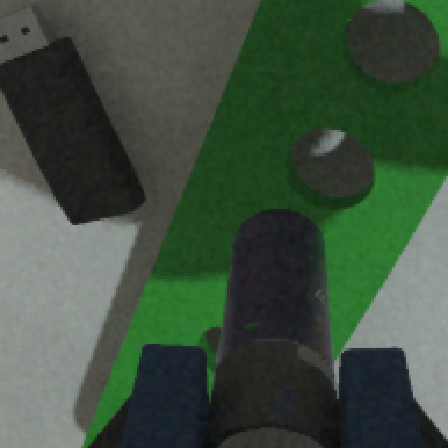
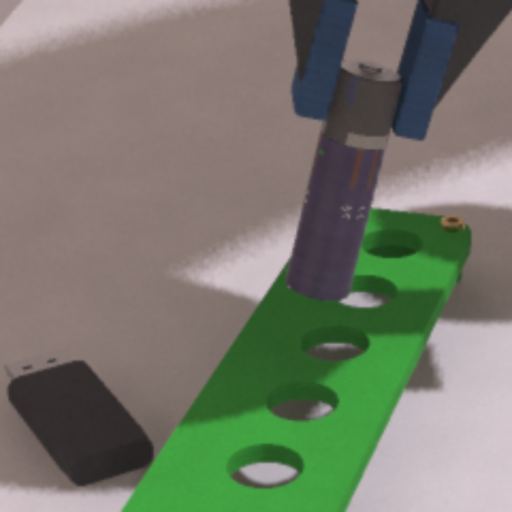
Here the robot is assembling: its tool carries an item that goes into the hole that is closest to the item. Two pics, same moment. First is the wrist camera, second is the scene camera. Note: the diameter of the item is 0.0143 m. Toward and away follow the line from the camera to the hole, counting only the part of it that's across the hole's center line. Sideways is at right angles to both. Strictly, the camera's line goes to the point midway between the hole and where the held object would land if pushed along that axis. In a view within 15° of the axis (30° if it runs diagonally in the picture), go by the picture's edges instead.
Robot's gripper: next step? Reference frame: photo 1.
Swing the item's tail end 11 deg left and 10 deg away from the camera, pivoting on its leading end. Move the item 2 mm right and 7 mm toward the camera. Then slide it straight in.
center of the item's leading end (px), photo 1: [279, 247]
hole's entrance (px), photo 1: [329, 170]
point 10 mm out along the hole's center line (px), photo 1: [317, 199]
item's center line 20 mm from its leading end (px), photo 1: [276, 317]
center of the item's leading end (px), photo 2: [316, 288]
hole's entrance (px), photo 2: [334, 342]
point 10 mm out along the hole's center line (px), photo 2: [334, 304]
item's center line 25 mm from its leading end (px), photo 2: [342, 182]
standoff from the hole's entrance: 17 mm
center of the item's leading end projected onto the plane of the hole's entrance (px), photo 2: [317, 356]
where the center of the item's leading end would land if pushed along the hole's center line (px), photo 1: [304, 194]

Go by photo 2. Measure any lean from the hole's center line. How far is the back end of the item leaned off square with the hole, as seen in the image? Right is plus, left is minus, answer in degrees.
13°

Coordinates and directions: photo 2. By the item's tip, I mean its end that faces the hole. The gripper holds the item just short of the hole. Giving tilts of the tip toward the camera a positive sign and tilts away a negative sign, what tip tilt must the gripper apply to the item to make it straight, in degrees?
-6°

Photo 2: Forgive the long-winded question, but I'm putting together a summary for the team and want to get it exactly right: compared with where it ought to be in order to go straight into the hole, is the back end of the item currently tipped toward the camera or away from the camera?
Away
